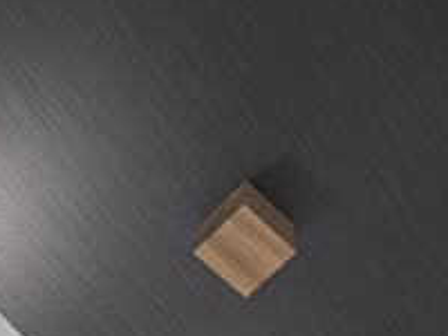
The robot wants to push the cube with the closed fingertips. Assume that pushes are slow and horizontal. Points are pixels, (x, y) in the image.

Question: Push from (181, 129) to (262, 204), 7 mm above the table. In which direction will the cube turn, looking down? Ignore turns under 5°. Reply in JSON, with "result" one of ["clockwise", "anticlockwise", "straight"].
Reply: {"result": "clockwise"}
